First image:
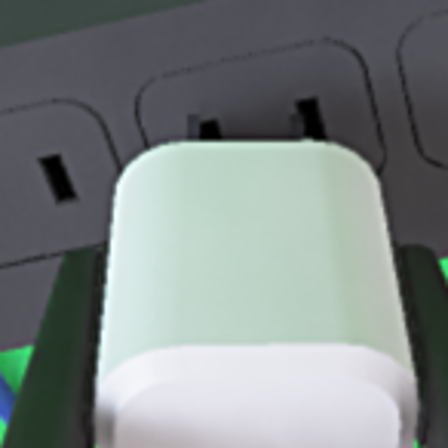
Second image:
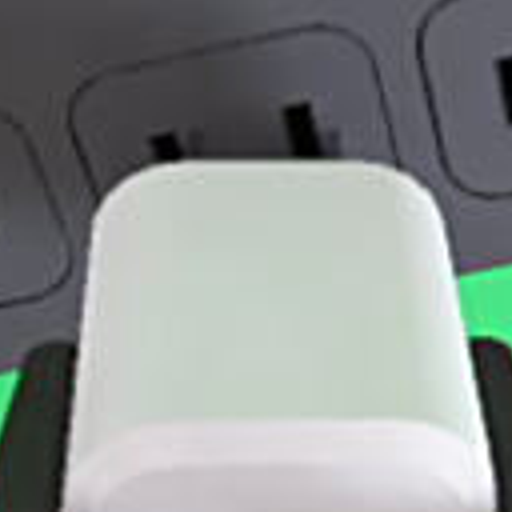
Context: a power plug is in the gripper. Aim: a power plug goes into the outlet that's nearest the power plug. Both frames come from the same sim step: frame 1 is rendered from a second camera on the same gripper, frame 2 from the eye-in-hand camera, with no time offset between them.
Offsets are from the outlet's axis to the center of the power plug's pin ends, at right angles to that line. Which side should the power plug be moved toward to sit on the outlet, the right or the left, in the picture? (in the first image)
right
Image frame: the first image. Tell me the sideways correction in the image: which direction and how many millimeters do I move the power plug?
Right, 2 mm
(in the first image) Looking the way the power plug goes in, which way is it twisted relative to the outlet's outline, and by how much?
Clockwise, 14.6°
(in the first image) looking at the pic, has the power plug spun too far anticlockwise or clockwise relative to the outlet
clockwise
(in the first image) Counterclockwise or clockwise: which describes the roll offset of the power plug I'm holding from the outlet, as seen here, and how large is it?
Clockwise, 14.6°.
